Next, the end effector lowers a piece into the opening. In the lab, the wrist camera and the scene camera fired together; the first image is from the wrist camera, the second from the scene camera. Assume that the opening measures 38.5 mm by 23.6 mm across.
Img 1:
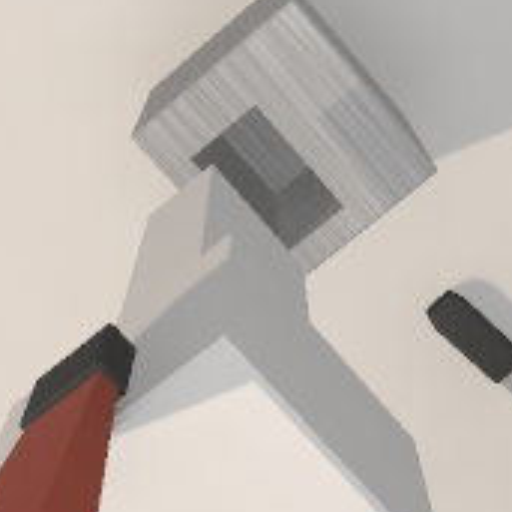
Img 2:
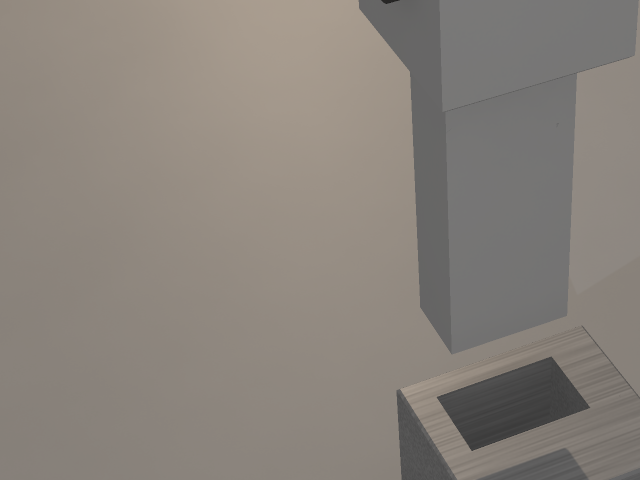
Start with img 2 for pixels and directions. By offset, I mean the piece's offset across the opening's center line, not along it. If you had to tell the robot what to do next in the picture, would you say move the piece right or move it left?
I'd say move it right.
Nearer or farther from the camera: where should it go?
nearer
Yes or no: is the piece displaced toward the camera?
No
